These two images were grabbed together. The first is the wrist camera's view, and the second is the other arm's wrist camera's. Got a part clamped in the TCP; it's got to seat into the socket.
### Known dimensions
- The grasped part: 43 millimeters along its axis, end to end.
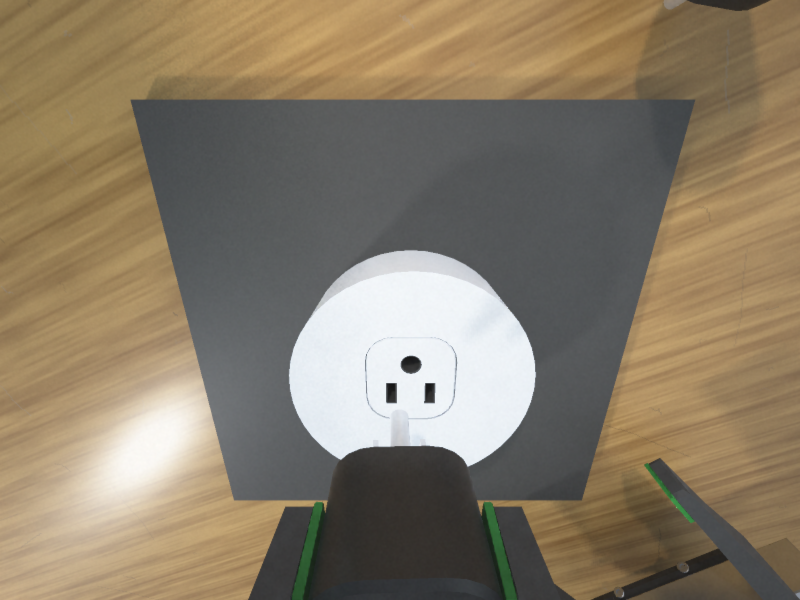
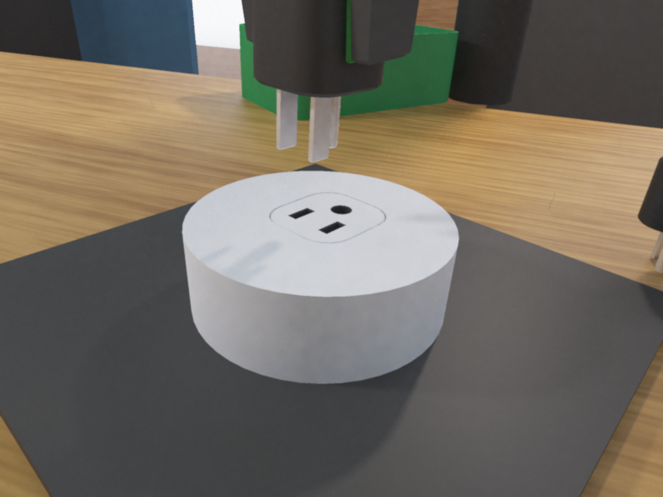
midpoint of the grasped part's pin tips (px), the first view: [399, 432]
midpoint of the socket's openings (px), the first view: [410, 380]
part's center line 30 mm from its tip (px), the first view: [402, 551]
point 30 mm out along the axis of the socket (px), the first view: [414, 454]
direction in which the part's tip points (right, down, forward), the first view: [-0.02, -0.36, 0.93]
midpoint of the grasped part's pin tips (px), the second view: [314, 150]
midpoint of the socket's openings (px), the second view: [328, 215]
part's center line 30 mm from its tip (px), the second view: [320, 36]
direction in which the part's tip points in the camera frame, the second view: [-0.06, 0.86, 0.50]
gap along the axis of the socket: 20.1 mm
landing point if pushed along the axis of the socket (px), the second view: [313, 213]
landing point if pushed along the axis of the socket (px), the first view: [399, 387]
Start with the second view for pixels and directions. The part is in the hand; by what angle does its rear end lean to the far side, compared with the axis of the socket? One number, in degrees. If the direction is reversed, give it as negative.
-0.8
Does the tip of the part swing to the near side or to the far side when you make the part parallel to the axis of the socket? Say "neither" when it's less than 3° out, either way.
neither
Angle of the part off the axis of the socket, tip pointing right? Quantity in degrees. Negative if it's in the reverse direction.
-1.1
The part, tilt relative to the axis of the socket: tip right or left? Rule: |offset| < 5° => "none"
none
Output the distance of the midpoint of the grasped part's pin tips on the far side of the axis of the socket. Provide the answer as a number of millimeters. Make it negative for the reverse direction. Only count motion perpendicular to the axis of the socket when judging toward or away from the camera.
+0.5
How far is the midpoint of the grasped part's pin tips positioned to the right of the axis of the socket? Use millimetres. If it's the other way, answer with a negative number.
-4.6
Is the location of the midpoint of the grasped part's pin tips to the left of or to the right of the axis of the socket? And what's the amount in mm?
left, 4.6 mm
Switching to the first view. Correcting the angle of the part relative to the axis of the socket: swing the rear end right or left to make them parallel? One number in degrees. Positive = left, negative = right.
+1.4
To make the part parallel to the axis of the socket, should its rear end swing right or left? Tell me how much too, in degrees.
left, 1.4°
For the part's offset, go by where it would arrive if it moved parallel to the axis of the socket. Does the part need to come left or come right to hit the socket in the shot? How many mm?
Right, 3.8 mm
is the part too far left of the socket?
yes
